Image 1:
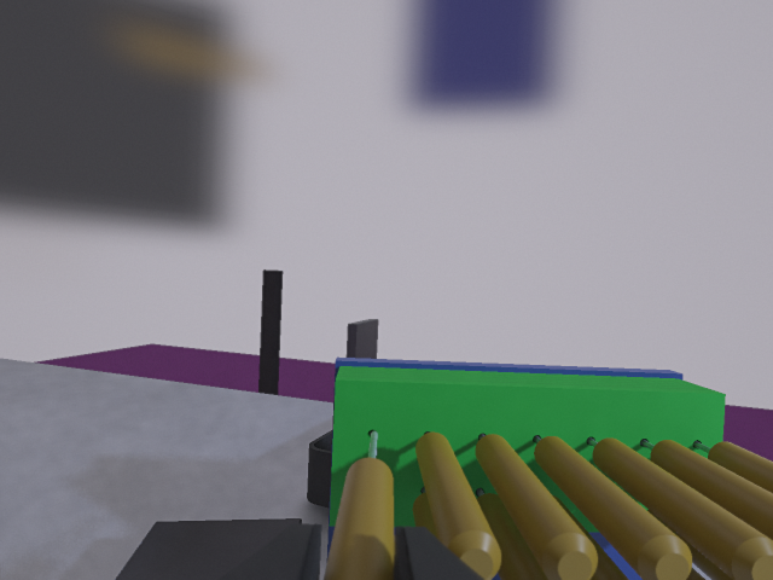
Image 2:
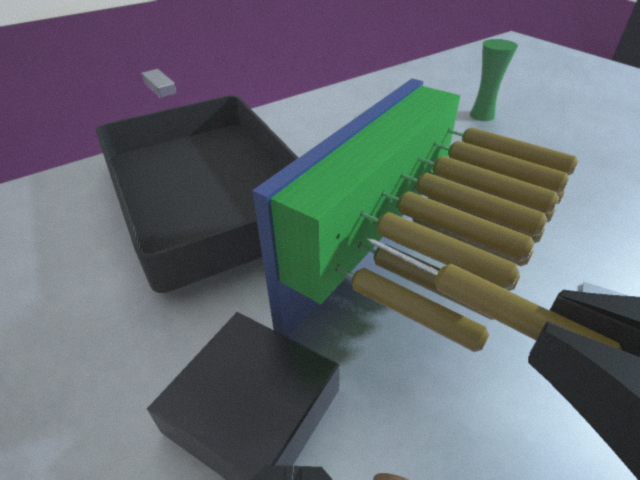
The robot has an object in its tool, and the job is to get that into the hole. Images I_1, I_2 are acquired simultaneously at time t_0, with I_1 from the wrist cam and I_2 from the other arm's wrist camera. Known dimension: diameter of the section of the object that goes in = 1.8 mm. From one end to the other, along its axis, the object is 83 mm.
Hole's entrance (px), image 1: [372, 434]
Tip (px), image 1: [374, 431]
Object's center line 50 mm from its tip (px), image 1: [364, 532]
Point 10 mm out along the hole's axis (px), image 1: [372, 446]
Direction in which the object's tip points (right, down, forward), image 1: [0.01, -0.02, 1.00]
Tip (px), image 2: [367, 238]
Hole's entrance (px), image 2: [337, 236]
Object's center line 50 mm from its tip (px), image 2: [500, 304]
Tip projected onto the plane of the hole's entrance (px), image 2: [338, 225]
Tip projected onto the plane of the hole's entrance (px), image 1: [374, 417]
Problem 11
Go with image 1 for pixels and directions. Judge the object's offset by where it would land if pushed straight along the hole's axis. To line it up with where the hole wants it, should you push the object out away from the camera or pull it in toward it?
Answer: Push out
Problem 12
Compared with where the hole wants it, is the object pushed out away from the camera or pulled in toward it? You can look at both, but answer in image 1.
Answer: Pulled in
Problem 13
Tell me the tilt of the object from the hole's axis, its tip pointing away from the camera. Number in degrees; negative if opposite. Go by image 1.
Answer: 0
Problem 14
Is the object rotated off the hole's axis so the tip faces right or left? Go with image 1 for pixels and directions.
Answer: Right
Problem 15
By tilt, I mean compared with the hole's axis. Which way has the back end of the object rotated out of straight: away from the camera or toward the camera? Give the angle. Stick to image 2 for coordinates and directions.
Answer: Toward the camera, 2°
